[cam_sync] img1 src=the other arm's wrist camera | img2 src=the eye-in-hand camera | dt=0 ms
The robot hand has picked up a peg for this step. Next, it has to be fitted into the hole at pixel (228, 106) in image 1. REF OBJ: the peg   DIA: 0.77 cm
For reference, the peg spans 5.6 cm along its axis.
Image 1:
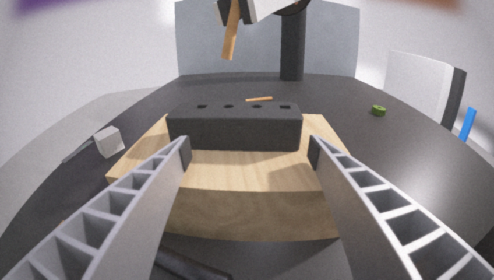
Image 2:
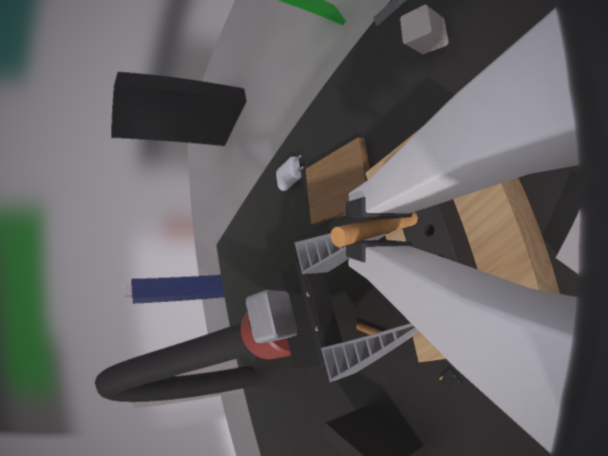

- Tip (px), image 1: [226, 58]
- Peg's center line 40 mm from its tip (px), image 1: [236, 5]
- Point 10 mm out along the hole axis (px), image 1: [227, 92]
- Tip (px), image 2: [411, 218]
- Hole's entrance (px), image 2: [429, 230]
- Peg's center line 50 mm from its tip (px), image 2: [349, 234]
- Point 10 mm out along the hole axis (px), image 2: [419, 230]
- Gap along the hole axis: 31.9 mm
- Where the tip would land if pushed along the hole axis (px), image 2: [443, 219]
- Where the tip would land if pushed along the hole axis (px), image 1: [228, 101]
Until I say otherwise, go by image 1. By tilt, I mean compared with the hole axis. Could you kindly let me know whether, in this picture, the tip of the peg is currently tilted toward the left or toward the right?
The tip is tilted toward the left.
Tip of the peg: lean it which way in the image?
Right
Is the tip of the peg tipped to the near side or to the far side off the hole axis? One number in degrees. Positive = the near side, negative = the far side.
2
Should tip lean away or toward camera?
away
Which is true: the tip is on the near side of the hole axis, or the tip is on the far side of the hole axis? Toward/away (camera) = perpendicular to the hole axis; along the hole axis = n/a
Far side
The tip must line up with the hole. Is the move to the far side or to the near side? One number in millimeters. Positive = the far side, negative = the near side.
-12.2
